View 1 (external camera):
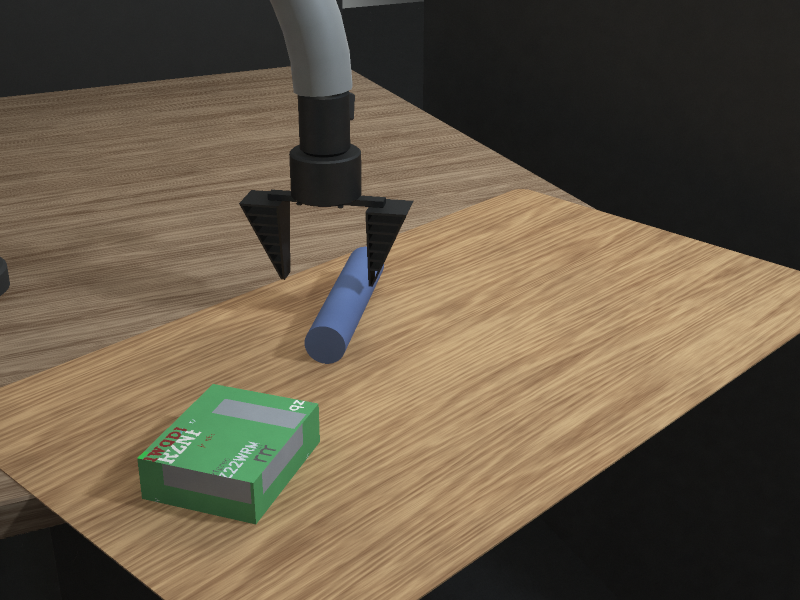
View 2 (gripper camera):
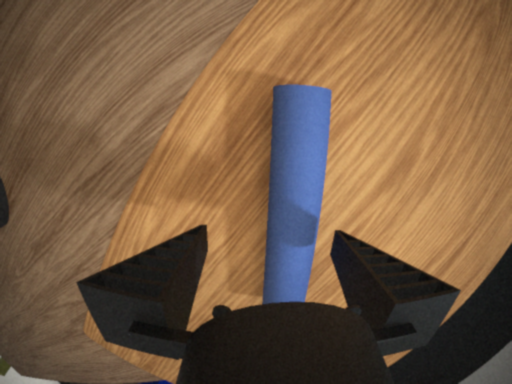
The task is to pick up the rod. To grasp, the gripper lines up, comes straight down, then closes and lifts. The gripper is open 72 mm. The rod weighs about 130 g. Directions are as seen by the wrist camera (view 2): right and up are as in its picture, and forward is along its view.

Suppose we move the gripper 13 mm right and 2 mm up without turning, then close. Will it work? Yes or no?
No

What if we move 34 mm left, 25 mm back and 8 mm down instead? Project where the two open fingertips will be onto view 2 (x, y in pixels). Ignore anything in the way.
[135, 259] and [279, 272]

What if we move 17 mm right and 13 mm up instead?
[237, 215] and [359, 219]

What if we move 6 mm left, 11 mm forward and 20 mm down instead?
[203, 265] and [316, 269]

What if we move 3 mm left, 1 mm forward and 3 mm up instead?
[202, 232] and [327, 237]

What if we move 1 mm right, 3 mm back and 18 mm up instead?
[208, 206] and [337, 212]

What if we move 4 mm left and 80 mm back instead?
[133, 293] and [405, 299]
